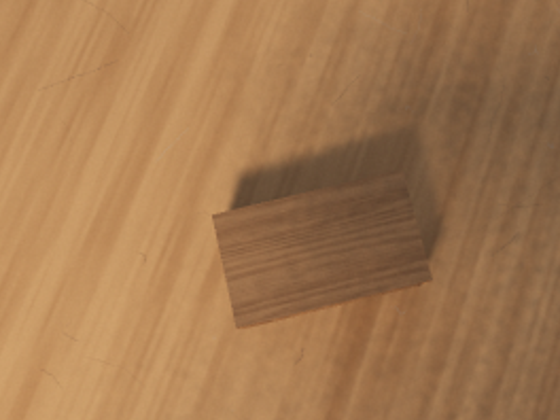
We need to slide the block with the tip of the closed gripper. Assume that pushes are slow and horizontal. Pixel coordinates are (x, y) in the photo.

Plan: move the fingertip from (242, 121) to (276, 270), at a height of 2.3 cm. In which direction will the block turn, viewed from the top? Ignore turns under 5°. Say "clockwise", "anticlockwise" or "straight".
anticlockwise
